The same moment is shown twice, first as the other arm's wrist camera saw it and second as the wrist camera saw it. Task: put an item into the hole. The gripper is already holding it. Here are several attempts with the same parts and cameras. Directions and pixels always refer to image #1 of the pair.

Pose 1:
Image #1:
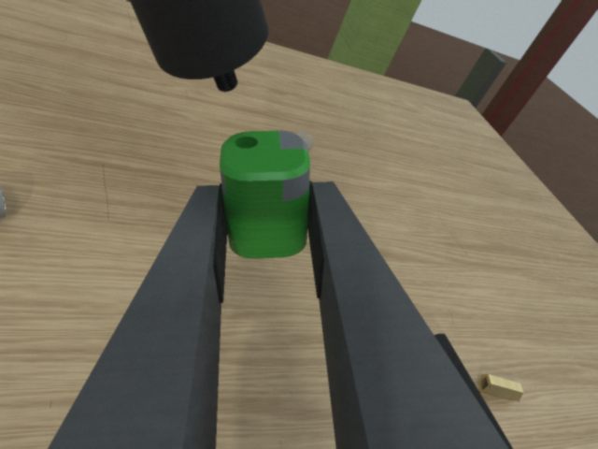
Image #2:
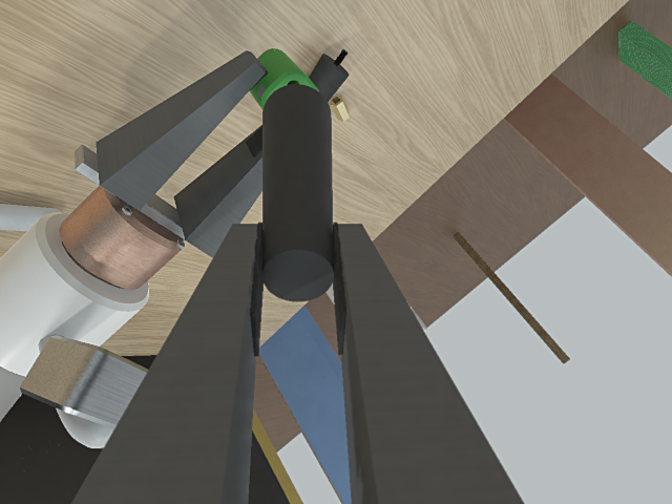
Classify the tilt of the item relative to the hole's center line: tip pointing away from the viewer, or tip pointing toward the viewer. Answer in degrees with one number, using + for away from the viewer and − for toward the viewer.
+15

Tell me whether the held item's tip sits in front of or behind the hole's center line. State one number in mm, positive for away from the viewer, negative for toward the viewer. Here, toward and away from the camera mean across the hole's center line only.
-3.2

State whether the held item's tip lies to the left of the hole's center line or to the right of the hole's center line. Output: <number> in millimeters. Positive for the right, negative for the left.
-4.0

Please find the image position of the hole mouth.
(246, 142)

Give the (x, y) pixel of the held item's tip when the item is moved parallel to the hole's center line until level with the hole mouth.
(233, 148)

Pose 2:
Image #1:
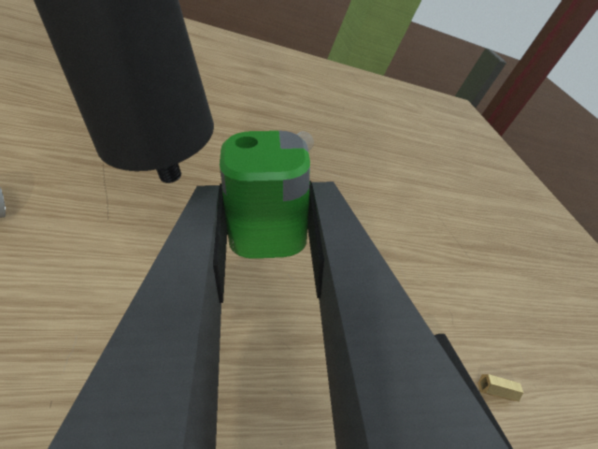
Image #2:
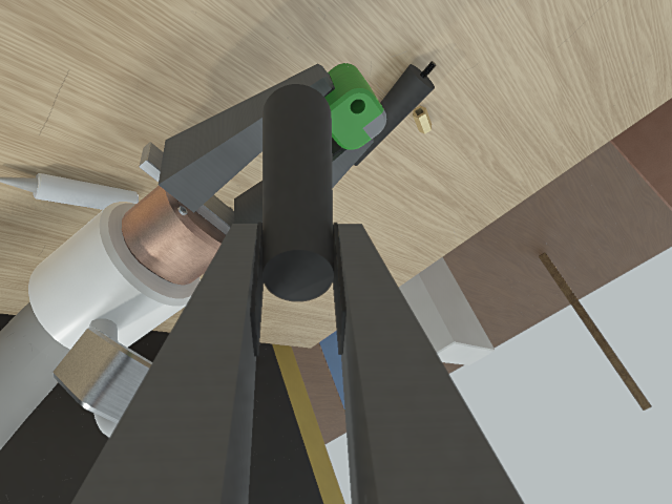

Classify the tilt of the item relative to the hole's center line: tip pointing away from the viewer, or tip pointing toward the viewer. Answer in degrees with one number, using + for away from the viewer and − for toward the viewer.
+5

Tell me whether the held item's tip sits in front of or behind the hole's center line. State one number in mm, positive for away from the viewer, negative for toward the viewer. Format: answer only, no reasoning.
-16.7

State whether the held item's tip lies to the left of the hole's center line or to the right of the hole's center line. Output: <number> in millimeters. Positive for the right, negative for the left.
-22.3

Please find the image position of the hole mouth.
(246, 142)

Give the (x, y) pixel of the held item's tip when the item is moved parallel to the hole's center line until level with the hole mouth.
(171, 181)

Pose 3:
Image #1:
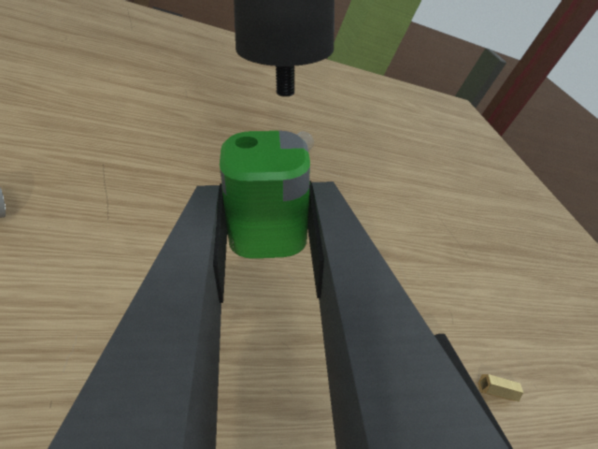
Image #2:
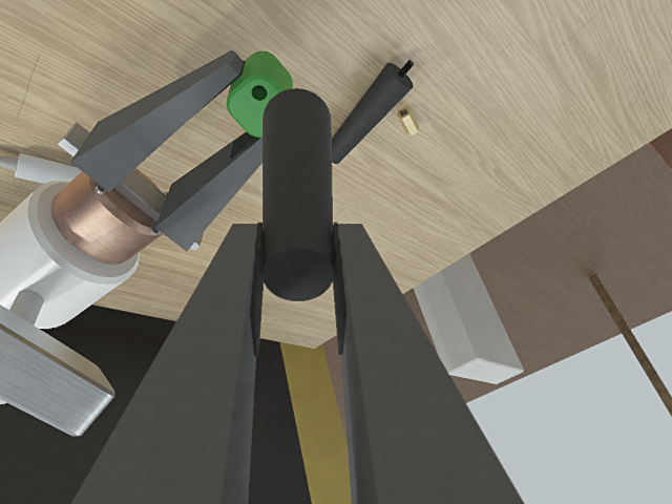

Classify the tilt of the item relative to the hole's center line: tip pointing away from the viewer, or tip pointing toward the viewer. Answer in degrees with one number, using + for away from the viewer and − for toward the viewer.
-1

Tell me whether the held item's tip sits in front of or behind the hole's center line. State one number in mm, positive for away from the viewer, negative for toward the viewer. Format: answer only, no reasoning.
+11.4

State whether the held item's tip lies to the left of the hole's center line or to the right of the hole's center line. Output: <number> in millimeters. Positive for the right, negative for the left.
+12.6

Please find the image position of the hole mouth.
(246, 142)

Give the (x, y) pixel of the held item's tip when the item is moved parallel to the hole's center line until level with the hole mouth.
(285, 123)

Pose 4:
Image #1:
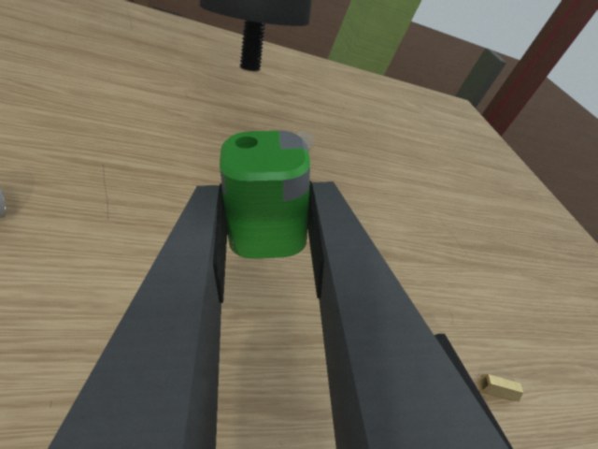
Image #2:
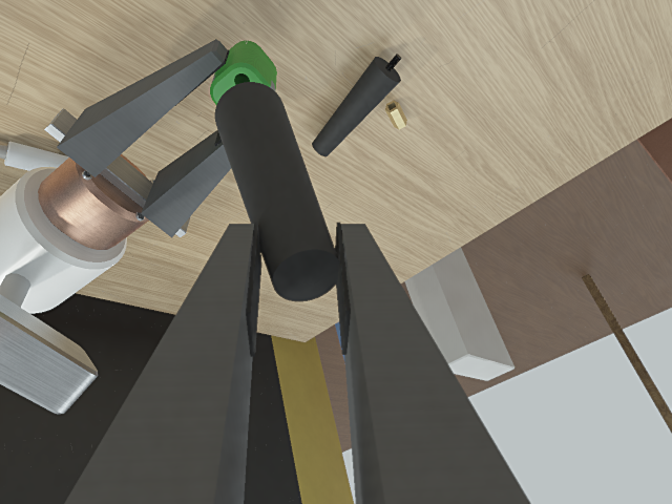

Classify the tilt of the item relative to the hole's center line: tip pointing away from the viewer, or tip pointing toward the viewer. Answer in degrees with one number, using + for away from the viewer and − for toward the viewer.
-9

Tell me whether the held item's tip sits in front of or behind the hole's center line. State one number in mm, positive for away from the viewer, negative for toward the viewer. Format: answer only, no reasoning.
+2.1

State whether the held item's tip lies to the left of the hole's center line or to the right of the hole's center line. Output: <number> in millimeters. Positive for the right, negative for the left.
+2.4

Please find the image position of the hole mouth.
(246, 142)

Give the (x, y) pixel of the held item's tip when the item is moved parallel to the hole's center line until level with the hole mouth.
(253, 138)

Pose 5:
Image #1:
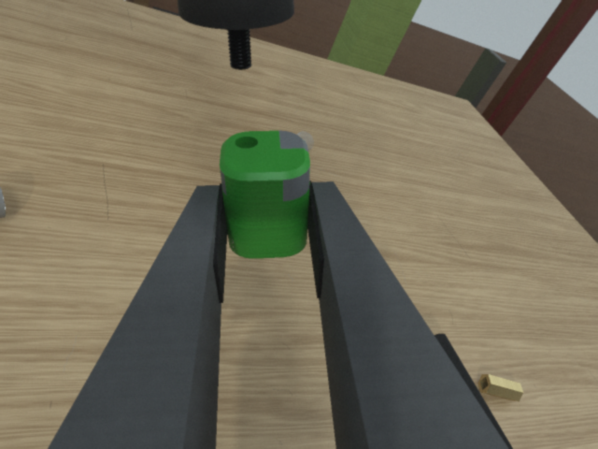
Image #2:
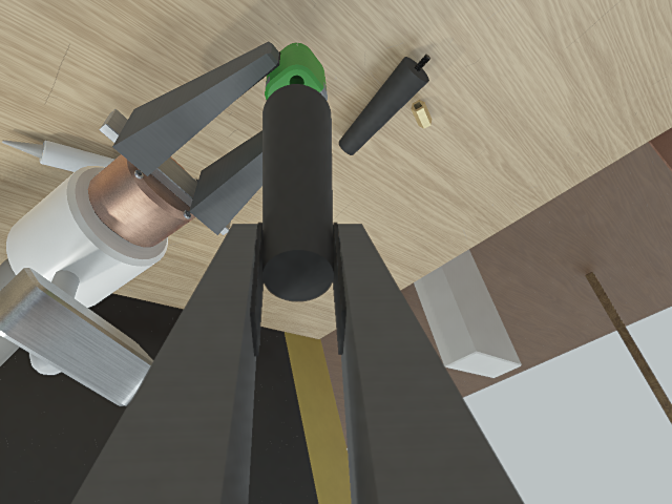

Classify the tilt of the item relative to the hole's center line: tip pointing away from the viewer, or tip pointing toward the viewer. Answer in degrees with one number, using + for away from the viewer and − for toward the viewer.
0

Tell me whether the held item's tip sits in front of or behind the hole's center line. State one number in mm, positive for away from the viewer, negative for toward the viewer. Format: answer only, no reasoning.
0.0

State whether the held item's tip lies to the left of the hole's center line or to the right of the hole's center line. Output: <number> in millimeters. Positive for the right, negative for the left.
0.0

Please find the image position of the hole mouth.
(246, 142)

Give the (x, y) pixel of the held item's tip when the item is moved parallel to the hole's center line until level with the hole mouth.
(246, 142)
